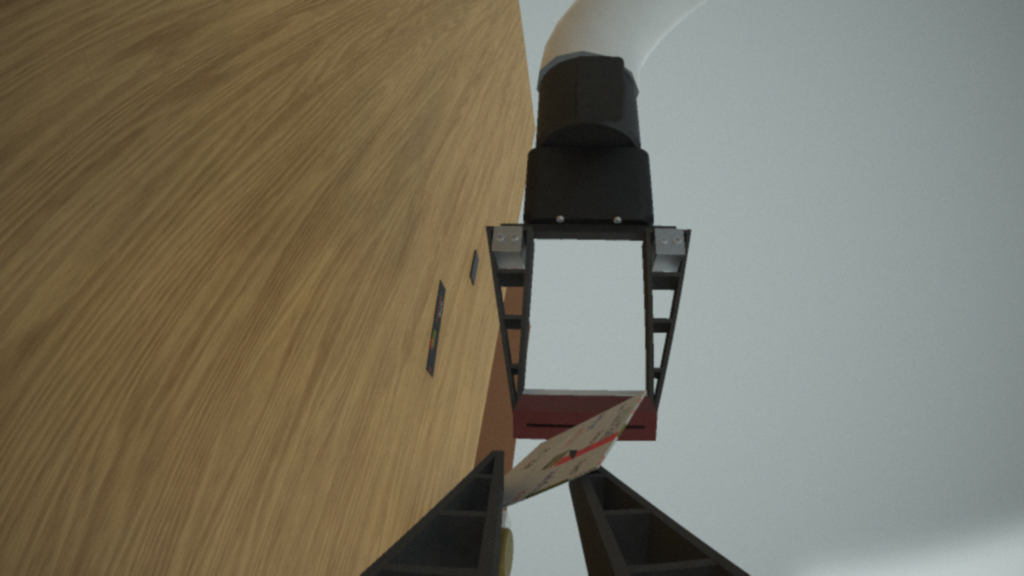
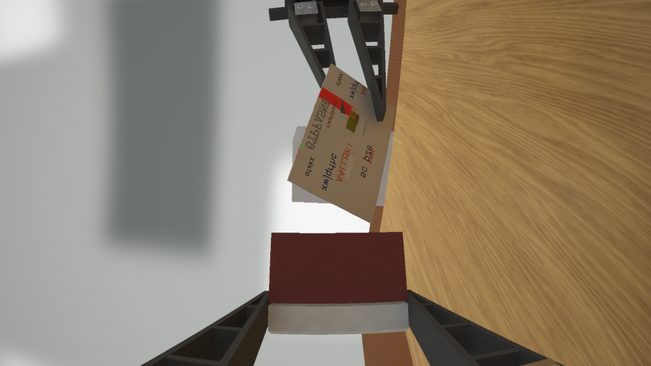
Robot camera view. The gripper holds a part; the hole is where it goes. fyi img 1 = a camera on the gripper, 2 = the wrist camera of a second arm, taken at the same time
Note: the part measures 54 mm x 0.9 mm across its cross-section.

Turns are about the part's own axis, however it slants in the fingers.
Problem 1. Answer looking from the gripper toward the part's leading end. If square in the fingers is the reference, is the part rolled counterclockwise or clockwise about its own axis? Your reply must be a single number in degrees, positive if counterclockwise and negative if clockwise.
32

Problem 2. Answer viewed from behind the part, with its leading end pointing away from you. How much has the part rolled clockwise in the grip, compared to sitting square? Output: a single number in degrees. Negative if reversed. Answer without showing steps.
-32
